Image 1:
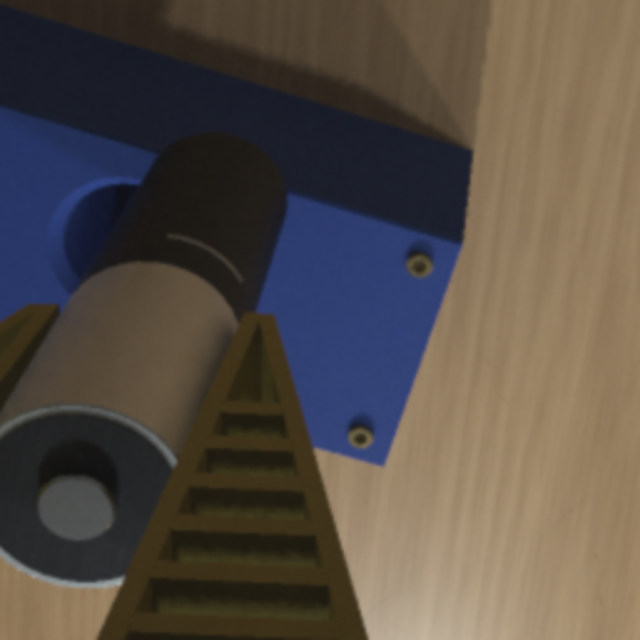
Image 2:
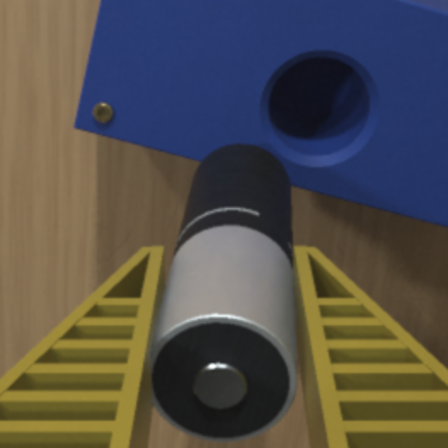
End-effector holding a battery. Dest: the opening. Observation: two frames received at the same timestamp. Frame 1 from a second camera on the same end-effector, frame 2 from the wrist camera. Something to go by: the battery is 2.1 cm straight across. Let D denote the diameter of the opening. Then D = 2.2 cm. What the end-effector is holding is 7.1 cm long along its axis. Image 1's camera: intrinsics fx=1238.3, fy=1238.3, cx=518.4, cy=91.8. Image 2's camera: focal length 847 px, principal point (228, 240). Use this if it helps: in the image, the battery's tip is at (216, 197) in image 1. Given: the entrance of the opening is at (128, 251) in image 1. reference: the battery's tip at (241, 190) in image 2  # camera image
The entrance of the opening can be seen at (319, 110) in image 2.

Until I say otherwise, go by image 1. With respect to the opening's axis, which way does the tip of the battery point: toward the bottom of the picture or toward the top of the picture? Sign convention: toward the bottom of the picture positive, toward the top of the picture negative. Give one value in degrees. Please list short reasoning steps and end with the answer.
Tip at (216, 197)
50 mm back along its center line: (132, 384)
If it were straight, that would be at (107, 388)
The difference has a component of 3.7 px toward the top of the picture
At about 7.91 px/mm, that's 3.7 / 7.91 = 0.5 mm
Its back end leans asin(0.5 / 50) = 1° that way, so its tip points toward the bottom of the picture
=> 1
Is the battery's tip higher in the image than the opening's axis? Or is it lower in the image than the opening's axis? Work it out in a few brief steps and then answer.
Tip at (216, 197), opening at (128, 251)
Gap along the axis ≈ 9.5 mm
Pushed straight in, it lands at (231, 171)
Its miss has a component of 80.5 px toward the top of the picture
Scale that way ≈ 5.82 px/mm
Offset = 80.5 / 5.82 = 13.8 mm
=> higher
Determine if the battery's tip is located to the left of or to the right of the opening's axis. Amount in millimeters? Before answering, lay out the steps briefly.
Tip at (216, 197), opening at (128, 251)
Gap along the axis ≈ 9.5 mm
Pushed straight in, it lands at (231, 171)
Its miss has a component of 111.1 px to the right
Scale that way ≈ 6.36 px/mm
Offset = 111.1 / 6.36 = 17.5 mm
=> right, 17.5 mm
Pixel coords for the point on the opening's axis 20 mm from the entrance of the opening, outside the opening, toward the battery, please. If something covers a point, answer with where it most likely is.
(85, 315)
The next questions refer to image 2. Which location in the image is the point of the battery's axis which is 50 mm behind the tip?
(228, 309)
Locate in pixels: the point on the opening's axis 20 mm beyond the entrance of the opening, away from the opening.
(329, 139)
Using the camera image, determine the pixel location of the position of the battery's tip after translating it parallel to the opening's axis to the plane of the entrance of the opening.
(240, 174)
